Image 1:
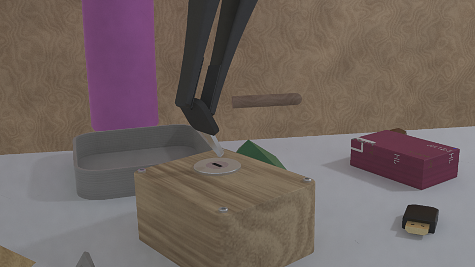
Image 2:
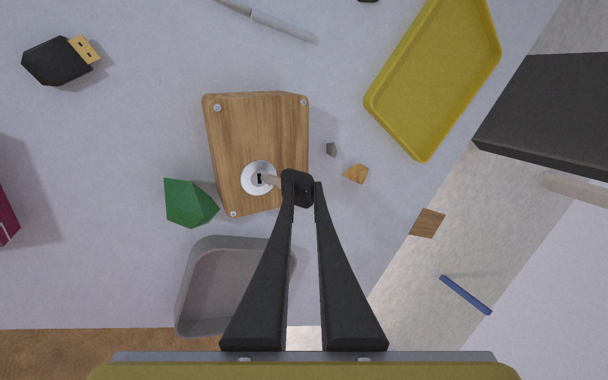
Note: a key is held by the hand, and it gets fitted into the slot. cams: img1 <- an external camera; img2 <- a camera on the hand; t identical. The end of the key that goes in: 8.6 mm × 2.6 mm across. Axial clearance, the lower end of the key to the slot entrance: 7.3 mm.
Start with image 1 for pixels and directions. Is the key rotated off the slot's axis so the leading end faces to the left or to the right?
Right

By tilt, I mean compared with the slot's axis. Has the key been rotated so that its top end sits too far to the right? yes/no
no

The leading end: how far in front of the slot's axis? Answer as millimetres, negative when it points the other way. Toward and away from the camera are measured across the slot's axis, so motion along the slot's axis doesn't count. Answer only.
3

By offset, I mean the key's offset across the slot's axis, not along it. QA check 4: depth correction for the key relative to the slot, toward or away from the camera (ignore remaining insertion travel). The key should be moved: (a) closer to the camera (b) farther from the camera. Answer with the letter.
b

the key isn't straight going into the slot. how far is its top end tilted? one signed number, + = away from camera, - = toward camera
-19°

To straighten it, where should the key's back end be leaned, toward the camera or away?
It should be leaned away from the camera.

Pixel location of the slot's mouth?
x=217, y=165

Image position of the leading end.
x=220, y=155

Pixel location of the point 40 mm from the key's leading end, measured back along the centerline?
x=193, y=106

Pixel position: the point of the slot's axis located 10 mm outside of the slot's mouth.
x=216, y=150

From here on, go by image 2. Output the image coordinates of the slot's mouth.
x=259, y=178

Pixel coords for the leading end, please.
x=261, y=177

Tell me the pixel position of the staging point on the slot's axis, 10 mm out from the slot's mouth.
x=263, y=183

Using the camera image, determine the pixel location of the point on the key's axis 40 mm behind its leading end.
x=304, y=190

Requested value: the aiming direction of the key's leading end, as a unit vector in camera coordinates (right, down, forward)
[-0.83, -0.25, 0.51]

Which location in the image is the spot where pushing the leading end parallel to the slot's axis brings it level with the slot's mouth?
x=258, y=174

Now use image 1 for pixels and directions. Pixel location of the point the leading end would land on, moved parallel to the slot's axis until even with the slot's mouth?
x=220, y=166
